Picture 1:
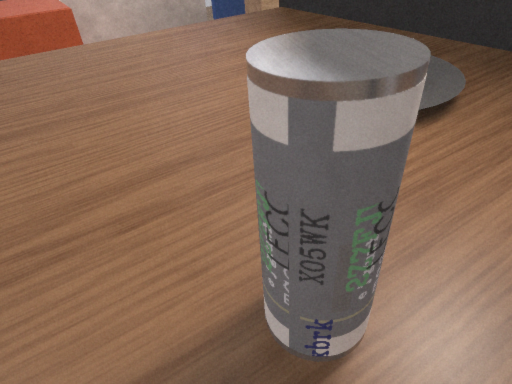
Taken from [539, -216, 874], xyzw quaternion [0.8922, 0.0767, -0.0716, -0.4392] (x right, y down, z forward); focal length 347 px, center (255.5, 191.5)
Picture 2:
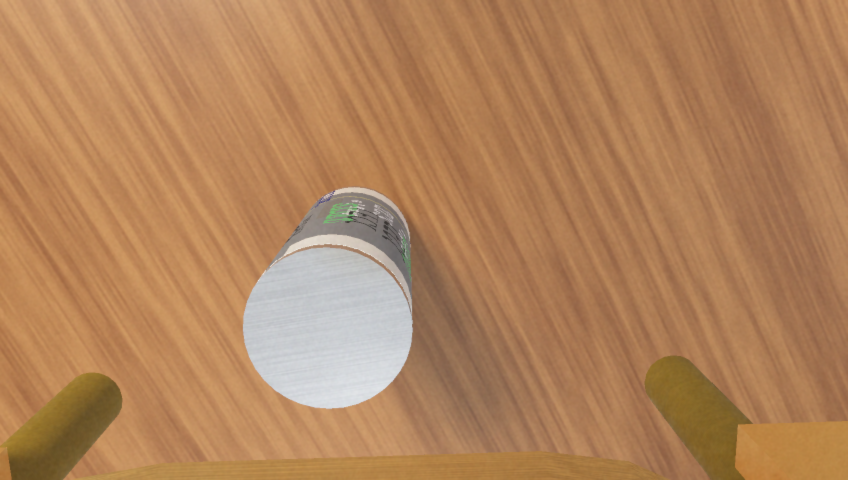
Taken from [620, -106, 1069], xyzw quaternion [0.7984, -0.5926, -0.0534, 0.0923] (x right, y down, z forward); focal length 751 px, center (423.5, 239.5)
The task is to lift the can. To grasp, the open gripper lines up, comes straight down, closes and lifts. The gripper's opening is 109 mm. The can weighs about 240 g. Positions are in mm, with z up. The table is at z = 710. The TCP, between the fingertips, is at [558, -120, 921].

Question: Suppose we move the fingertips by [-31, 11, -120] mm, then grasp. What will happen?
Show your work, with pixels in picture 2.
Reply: Open fingertips: [196, 329] and [489, 321]
Their height above the table: 91 mm
Way in: clear.
The fingers overlap it by 43 mm from their tips.
Width at the pads: 50 mm
Once gripped, the pads press on it about 5° from head-on.
Weight: about 240 g
Center of mass: [344, 275], 13 mm horizontally from the middle of where it's gripped
The pads can hold that.
Answer: It's held firmly, and lifts cleanly.

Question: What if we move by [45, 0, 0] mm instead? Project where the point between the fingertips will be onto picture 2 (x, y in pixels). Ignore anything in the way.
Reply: [449, 184]

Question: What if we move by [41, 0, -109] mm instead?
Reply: [427, 150]

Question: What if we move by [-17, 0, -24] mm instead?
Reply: [369, 407]

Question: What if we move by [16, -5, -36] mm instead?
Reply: [424, 278]

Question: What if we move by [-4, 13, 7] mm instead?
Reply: [318, 404]

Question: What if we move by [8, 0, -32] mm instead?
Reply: [397, 308]

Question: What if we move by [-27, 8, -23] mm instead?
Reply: [325, 439]

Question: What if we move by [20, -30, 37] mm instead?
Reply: [593, 416]
